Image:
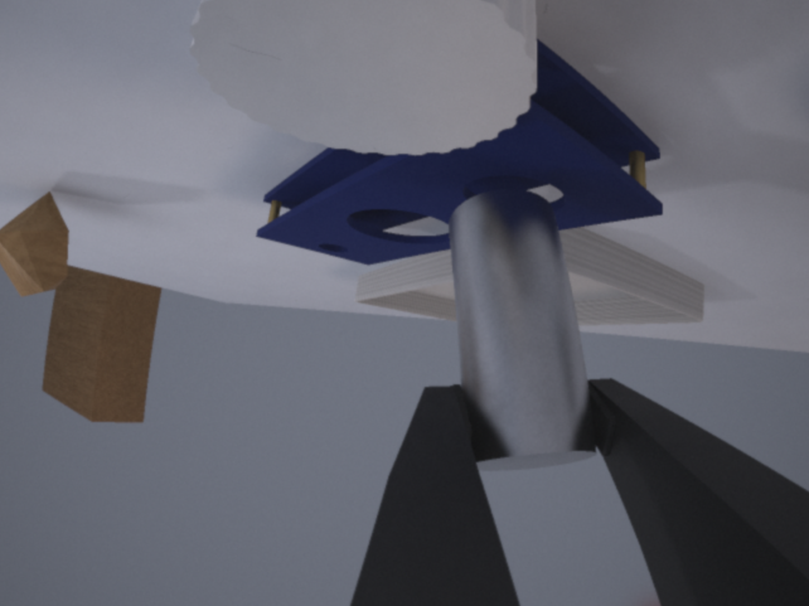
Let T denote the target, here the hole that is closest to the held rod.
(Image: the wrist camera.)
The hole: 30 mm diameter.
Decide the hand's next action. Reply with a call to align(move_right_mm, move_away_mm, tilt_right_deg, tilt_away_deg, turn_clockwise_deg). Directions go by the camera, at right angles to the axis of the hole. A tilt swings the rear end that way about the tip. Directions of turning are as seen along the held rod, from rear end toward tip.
align(2.8, 10.6, -12, 17, 0)
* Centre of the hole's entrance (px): (514, 197)
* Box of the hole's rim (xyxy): [463, 175, 565, 215]
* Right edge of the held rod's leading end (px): (554, 220)
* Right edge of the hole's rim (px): (565, 203)
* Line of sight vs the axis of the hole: 68 degrees
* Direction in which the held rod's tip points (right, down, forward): [0.00, -0.91, 0.40]
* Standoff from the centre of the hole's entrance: 0.0119 m
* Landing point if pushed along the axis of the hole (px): (505, 181)
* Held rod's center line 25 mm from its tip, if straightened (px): (492, 318)
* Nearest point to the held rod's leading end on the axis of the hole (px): (511, 236)
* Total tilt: 21 degrees
